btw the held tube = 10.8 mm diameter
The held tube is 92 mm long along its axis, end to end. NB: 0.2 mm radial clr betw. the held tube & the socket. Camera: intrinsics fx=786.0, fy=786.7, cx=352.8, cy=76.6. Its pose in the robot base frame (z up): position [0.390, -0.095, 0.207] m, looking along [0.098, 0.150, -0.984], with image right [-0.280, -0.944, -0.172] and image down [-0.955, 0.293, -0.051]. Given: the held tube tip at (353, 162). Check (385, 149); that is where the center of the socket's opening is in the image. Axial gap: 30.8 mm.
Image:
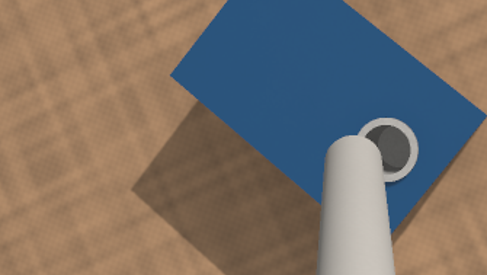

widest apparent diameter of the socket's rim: 50 px
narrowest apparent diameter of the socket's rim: 49 px
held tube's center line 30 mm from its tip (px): (354, 236)
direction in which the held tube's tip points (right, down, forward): [-0.01, -0.26, 0.96]
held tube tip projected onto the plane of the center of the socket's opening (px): (376, 154)
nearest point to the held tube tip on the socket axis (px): (364, 156)
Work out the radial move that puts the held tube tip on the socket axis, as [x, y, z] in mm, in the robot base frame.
[0.5, -2.3, 0.0]
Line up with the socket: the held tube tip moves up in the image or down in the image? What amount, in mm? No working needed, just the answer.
up, 1.1 mm
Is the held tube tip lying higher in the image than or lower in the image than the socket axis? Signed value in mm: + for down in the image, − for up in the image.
1.1
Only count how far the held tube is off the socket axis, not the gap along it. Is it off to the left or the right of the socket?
left
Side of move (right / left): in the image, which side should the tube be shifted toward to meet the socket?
Right
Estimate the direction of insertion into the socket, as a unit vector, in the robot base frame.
[0.00, 0.00, -1.00]
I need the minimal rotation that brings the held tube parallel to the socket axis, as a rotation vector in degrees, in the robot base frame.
[-4, 20, 0]
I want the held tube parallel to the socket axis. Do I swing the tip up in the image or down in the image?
down
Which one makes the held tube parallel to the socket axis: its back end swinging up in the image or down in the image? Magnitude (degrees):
up, 18°
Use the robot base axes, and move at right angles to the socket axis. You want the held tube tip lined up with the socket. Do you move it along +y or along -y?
-y
